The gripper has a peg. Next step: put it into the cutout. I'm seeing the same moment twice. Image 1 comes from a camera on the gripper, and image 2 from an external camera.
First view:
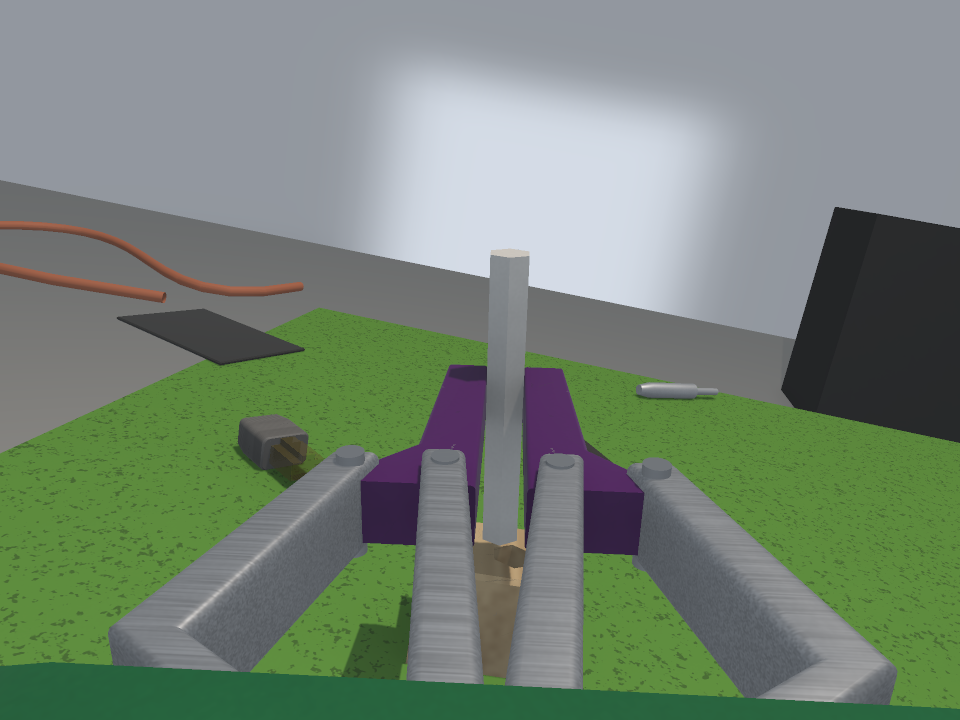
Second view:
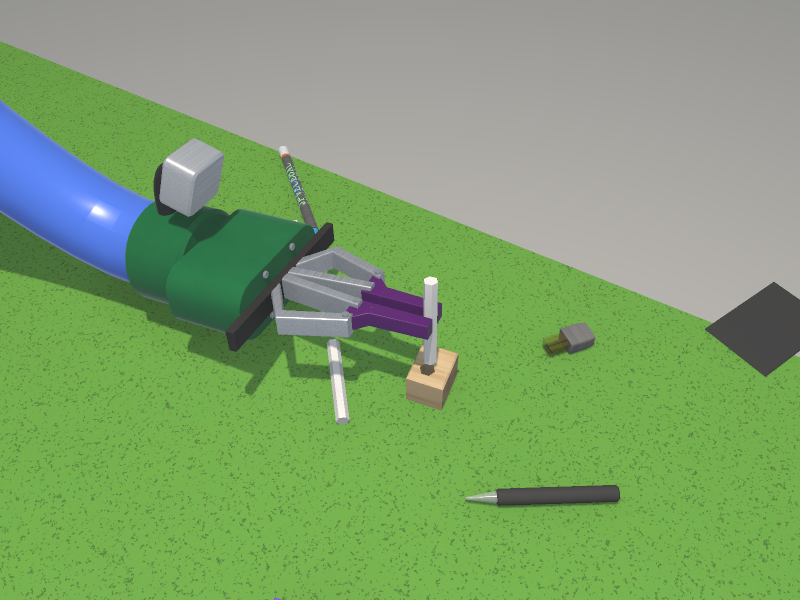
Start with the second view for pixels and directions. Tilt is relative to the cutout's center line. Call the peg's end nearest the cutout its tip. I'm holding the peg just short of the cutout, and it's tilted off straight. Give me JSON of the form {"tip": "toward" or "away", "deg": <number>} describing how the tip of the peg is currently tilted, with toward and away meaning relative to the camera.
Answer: {"tip": "toward", "deg": 9}

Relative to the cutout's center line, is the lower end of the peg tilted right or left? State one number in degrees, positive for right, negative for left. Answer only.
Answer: 1

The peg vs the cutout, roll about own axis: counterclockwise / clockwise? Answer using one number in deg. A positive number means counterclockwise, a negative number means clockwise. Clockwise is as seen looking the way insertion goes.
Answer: -2

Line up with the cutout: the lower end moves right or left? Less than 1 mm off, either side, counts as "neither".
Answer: left

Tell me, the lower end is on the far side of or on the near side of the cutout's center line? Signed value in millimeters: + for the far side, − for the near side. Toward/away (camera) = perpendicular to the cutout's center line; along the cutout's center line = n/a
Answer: 3.9

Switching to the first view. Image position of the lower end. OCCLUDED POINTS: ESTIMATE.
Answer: [499, 534]

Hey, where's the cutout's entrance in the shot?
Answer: [513, 556]

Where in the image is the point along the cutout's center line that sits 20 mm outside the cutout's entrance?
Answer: [529, 479]

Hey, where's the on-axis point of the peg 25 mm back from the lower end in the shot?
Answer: [503, 438]

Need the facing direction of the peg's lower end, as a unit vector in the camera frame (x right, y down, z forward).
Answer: [-0.02, 0.94, 0.34]

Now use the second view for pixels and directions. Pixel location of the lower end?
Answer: [429, 360]

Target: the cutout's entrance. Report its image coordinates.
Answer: [427, 369]

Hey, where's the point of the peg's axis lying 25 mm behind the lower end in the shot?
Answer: [430, 332]

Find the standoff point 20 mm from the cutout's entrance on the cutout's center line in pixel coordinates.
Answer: [428, 351]

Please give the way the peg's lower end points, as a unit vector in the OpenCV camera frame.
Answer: [0.02, 0.77, 0.63]

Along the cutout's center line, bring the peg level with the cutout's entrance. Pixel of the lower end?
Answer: [429, 364]

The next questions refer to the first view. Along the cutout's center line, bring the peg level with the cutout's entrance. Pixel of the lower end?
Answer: [496, 553]
